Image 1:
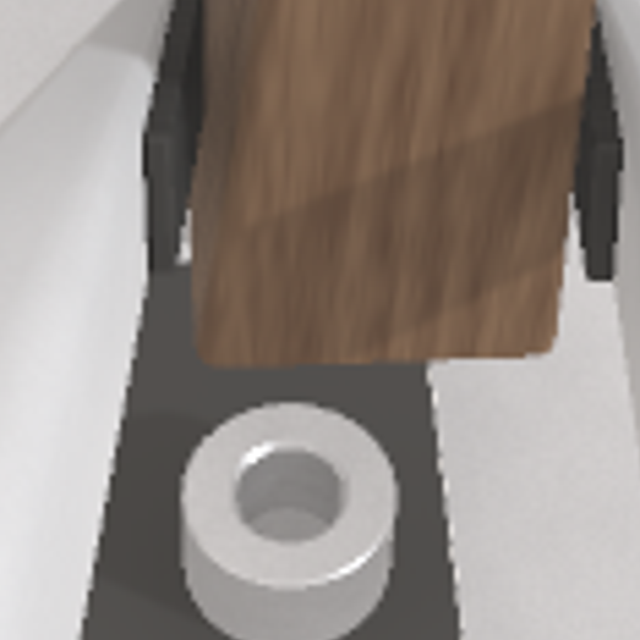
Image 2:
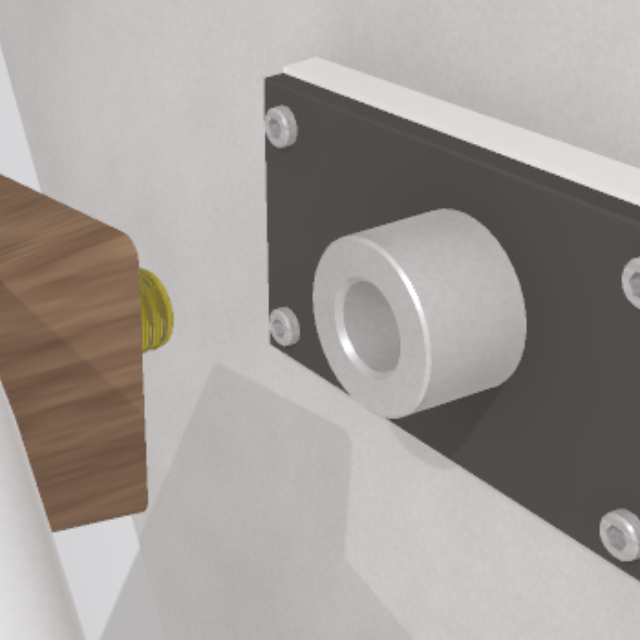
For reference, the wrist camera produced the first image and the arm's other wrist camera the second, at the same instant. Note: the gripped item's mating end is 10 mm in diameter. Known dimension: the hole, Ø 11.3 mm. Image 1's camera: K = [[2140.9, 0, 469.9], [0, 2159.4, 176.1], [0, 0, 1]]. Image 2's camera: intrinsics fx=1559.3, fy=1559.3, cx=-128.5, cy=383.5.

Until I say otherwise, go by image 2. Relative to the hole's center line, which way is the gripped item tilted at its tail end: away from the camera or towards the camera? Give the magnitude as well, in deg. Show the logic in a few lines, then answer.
If it were straight, the gripped item would be seen about 65° from end-on
It's seen about 59° from end-on
Its tail end leans 65 - 59 = 6° towards the camera, so its leading end points away from the camera
=> towards, 6°
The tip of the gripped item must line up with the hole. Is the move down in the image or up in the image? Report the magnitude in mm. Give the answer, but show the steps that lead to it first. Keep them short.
Leading end at (151, 307), hole at (366, 328)
Gap along the axis ≈ 23.9 mm
Pushed straight in, it lands at (323, 256)
Its miss has a component of 81.2 px up in the image
Scale that way ≈ 8.29 px/mm
Offset = 81.2 / 8.29 = 9.8 mm
=> down, 9.8 mm
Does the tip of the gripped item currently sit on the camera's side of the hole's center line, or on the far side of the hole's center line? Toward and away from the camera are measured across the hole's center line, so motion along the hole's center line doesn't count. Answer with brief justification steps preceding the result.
Image 2: leading end at (151, 307), hole at (366, 328)
Image 1: leading end at (353, 282), hole at (289, 490)
Let g be the gap along the axis, d the offset away from image 2's camera, and s the offset downward in image 2
s ≈ -9.8 mm
In image 2 it looks 22.3 mm out along the axis: 0.85 g + 0.53 d + 0.02 s = 22.3
In image 1 it looks 5.6 mm across the axis (right is positive): -0.57 d - 0.82 s = 5.6
Solving: g = 23.8 mm, d = 4.3 mm
=> far side
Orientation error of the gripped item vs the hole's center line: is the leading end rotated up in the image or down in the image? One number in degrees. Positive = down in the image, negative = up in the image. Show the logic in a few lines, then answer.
Leading end at (151, 307)
10 mm back along its center line: (79, 329)
If it were straight, that would be at (75, 329)
The difference has a component of 1.3 px down in the image
At about 8.59 px/mm, that's 1.3 / 8.59 = 0.2 mm
Its tail end leans asin(0.2 / 10) = 1° that way, so its leading end points up in the image
=> -1
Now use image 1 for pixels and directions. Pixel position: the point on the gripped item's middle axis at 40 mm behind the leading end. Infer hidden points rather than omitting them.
(392, 24)
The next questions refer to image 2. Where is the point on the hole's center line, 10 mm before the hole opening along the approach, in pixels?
(294, 350)
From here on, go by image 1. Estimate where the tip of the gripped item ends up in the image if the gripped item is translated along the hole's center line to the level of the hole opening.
(344, 419)
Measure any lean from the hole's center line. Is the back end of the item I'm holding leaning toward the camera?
Yes.
